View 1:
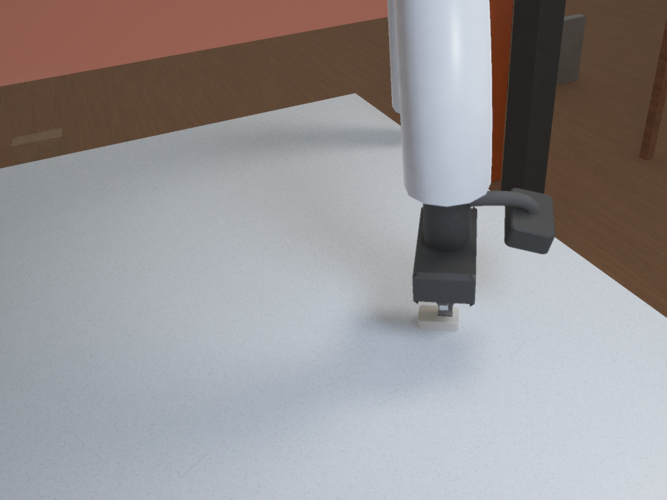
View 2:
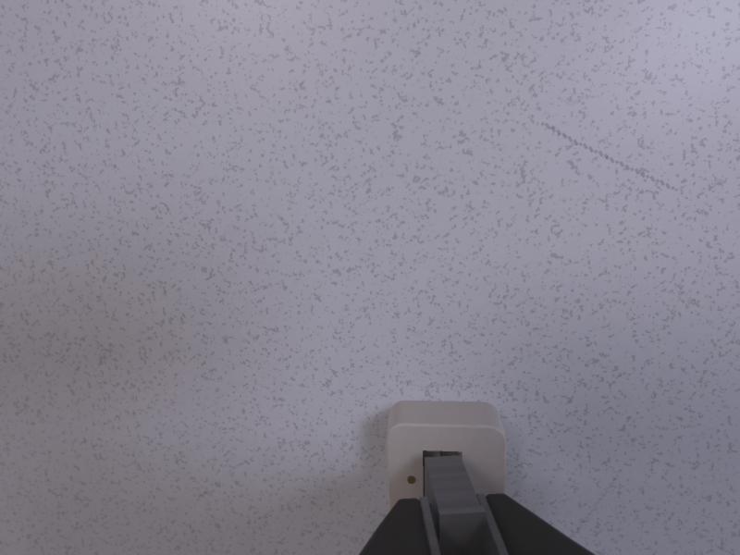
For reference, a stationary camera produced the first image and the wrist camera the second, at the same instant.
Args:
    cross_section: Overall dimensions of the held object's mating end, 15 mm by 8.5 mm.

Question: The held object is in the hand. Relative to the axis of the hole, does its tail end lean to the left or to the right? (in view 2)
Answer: Right
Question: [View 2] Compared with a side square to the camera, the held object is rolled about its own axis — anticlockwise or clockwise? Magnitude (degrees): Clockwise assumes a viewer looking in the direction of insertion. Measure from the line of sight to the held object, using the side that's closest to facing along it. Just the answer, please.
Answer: 15° clockwise
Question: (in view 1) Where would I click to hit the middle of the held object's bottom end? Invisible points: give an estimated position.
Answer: (445, 312)
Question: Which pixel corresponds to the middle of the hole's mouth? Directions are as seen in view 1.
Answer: (445, 313)
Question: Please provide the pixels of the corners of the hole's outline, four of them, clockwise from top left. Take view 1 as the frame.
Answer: (438, 310), (452, 311), (452, 316), (437, 315)
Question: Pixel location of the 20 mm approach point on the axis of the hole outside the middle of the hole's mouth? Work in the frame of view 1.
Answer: (445, 298)
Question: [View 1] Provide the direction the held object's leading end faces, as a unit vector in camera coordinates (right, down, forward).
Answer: [0.10, 0.75, 0.66]
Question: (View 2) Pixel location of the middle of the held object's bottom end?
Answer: (442, 483)
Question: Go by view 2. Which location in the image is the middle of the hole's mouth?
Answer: (442, 480)
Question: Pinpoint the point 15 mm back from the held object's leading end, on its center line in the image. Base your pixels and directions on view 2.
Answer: (456, 529)
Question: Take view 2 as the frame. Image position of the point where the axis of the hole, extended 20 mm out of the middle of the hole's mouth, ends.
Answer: (446, 542)
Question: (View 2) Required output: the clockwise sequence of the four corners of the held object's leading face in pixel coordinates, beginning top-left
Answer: (424, 456), (460, 454), (459, 510), (424, 512)
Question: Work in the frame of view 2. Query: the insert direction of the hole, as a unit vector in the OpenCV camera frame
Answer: [0.10, -0.22, 0.97]
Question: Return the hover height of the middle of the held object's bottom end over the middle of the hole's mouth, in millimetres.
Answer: 2
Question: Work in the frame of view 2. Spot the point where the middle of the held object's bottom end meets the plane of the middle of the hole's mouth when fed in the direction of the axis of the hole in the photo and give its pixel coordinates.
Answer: (441, 479)
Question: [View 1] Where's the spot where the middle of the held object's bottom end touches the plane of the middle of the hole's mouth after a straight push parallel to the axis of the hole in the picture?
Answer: (445, 313)
